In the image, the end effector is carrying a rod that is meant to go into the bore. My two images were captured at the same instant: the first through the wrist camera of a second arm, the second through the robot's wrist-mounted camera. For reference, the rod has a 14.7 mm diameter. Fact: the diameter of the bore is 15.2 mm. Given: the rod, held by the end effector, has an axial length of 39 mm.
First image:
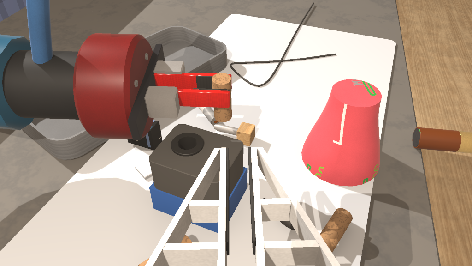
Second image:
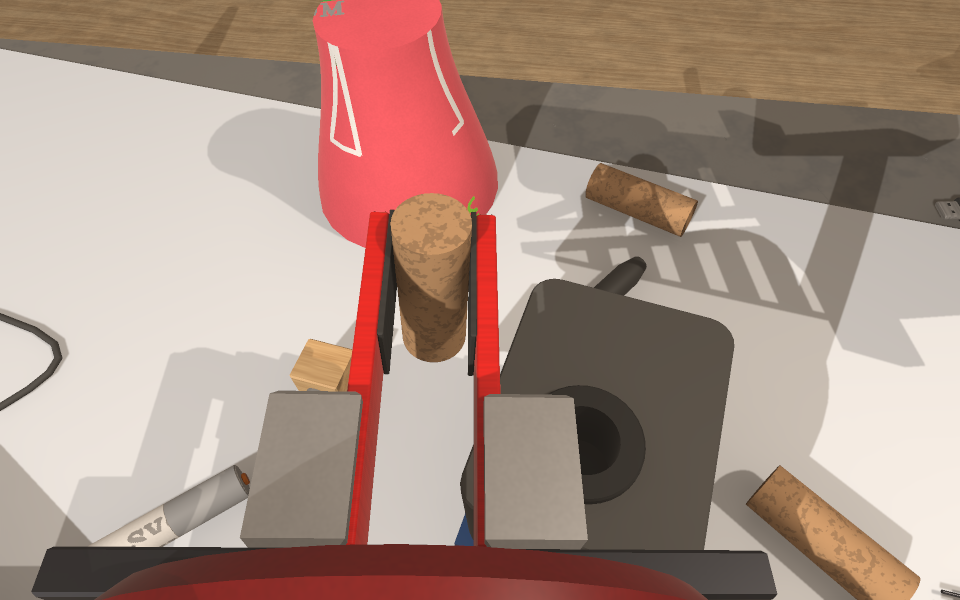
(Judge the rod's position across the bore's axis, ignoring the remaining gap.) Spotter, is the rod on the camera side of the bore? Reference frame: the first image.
No
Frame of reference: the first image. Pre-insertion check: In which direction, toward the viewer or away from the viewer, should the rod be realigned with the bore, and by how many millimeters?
Toward the viewer, 28 mm
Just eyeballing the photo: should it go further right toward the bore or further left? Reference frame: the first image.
It should go further left.
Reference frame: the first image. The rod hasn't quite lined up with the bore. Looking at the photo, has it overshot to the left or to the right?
It has overshot to the right.
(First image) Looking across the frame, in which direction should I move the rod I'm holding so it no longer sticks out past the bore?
To the left.
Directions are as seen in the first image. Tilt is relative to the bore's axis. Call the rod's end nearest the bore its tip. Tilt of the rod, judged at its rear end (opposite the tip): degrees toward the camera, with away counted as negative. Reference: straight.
4.9°
